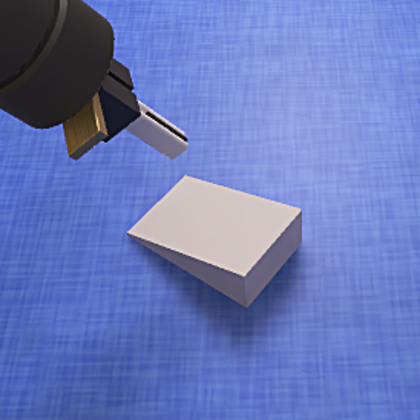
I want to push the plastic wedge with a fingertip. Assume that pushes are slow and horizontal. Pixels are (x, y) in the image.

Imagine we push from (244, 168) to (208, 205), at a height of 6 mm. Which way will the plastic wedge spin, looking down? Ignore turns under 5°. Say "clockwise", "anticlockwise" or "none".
anticlockwise
